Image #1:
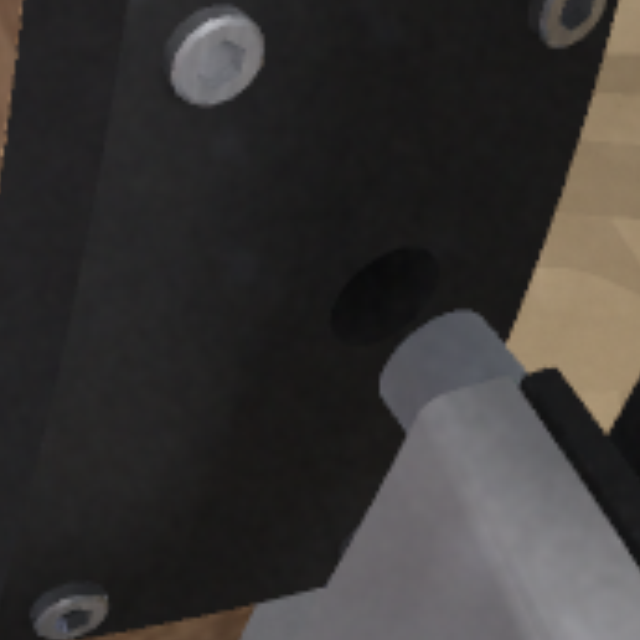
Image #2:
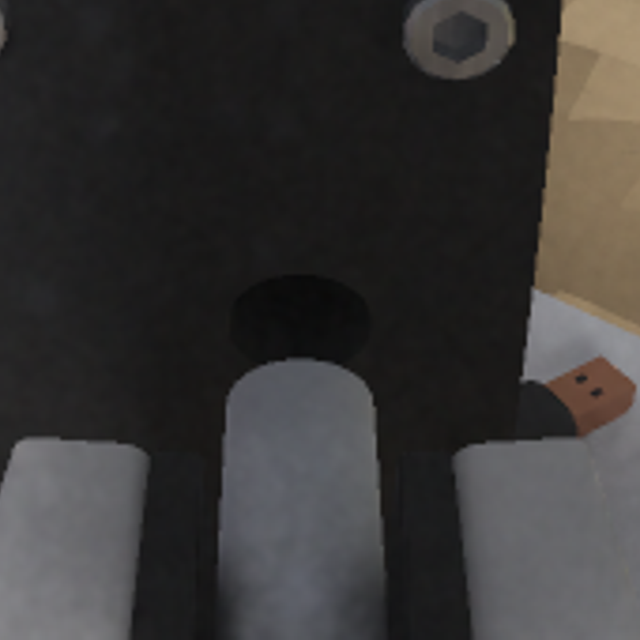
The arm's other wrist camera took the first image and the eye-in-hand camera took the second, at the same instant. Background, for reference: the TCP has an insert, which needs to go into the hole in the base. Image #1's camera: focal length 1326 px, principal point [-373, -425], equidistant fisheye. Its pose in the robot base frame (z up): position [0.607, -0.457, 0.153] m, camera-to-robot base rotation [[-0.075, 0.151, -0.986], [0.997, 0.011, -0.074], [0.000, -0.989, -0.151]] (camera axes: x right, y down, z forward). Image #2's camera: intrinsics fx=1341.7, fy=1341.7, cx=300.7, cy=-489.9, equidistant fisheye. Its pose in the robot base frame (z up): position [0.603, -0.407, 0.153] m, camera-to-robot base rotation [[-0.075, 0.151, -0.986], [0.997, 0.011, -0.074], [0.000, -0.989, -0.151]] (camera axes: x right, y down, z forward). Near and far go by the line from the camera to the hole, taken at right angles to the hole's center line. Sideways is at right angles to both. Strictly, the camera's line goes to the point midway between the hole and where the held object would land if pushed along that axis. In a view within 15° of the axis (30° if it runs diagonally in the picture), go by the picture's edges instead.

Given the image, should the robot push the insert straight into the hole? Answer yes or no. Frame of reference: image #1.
Yes. It's lined up and straight, so slide it straight in.
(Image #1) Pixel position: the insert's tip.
[433, 359]
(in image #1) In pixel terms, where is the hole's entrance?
[385, 297]
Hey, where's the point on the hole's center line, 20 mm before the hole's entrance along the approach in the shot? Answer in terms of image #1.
[531, 492]
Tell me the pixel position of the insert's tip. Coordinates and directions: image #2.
[300, 407]
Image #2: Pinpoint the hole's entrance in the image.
[300, 325]
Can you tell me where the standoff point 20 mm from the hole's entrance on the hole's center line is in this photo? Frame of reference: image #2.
[299, 590]
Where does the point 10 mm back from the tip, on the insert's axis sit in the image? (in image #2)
[300, 544]
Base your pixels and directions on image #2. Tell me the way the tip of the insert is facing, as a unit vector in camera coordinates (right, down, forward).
[0.00, -0.15, 0.99]
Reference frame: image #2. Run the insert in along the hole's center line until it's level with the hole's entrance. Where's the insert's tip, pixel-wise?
[300, 324]
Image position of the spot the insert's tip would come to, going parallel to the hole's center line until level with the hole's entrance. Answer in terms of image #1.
[385, 296]
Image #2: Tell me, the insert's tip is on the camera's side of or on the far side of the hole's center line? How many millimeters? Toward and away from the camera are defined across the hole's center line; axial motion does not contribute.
0.1 mm to the camera's side
